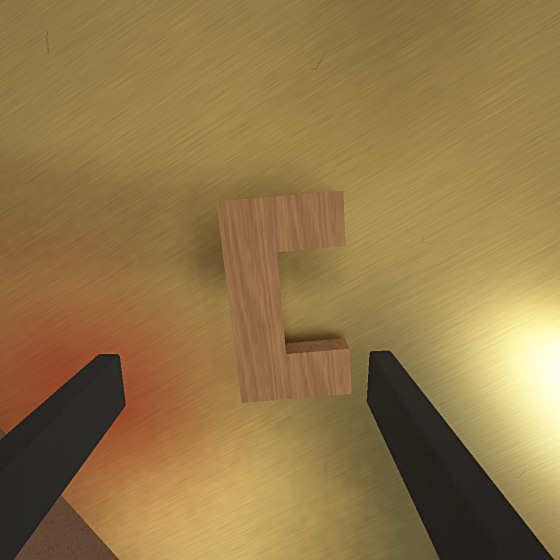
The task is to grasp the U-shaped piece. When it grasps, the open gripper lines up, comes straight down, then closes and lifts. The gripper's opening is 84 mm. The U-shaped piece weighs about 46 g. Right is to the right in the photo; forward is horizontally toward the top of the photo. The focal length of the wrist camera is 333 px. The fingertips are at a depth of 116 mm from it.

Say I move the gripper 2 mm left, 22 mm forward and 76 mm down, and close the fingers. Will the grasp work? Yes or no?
Yes
